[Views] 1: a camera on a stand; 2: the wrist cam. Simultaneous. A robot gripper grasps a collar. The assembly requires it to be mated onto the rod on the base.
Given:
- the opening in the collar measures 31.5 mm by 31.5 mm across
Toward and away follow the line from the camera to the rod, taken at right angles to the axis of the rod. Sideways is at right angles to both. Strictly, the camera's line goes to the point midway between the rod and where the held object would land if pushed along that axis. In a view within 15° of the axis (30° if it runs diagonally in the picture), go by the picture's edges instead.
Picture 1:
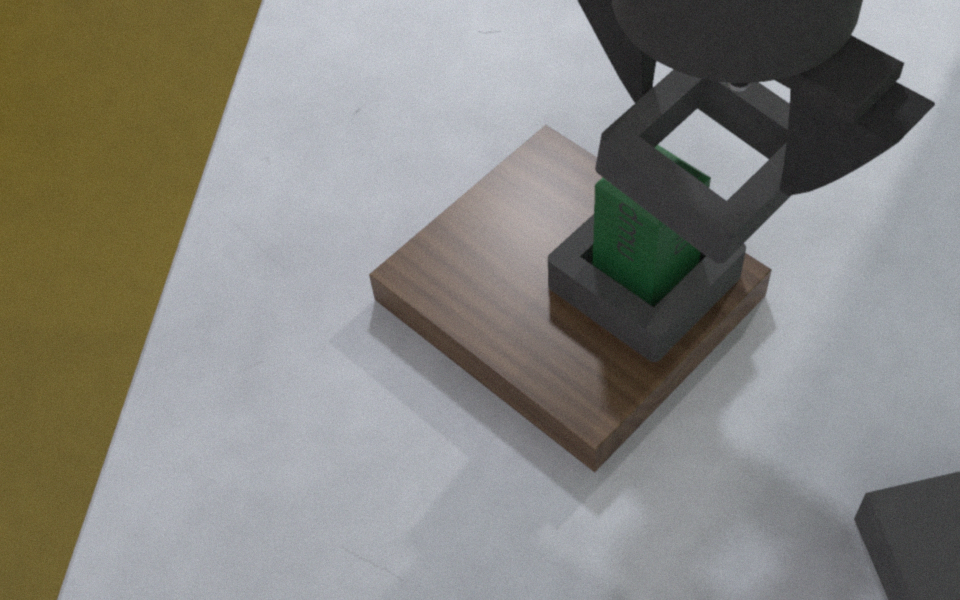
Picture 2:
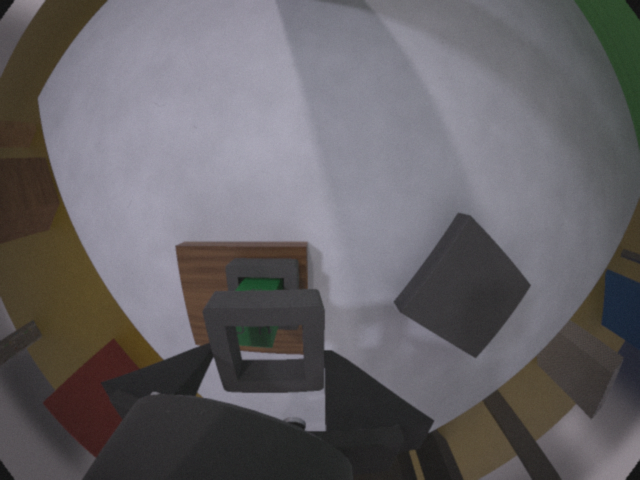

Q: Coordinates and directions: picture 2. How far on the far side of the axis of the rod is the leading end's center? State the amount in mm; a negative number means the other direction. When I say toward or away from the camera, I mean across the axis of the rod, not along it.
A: -10.9
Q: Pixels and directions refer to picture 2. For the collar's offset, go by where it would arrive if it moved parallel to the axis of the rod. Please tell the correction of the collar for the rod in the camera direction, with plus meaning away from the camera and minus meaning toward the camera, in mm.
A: +10.9 mm
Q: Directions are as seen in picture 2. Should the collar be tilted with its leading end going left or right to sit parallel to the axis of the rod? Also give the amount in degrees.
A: Right, 7°
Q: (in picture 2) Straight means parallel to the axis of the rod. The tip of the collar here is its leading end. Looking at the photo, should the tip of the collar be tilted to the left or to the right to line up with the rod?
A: To the right.
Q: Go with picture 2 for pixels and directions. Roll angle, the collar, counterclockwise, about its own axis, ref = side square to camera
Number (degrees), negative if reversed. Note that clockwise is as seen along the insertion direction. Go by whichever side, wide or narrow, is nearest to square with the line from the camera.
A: 10
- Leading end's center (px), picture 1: (706, 168)
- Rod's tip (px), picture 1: (653, 176)
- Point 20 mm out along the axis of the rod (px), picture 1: (657, 131)
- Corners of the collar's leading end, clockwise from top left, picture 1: (591, 169), (693, 78), (819, 167), (720, 267)
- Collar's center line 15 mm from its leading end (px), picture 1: (715, 137)
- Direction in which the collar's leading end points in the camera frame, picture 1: [-0.03, 0.49, 0.87]
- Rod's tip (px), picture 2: (246, 330)
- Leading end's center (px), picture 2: (269, 335)
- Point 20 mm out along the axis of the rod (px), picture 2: (235, 352)
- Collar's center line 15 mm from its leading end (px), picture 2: (267, 354)
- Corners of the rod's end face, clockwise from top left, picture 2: (225, 311), (263, 314), (267, 347), (231, 344)
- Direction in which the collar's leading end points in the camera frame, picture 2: [-0.13, -0.22, 0.97]
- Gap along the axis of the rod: 10.5 mm
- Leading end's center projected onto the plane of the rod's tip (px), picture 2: (273, 323)
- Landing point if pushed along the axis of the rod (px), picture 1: (702, 191)
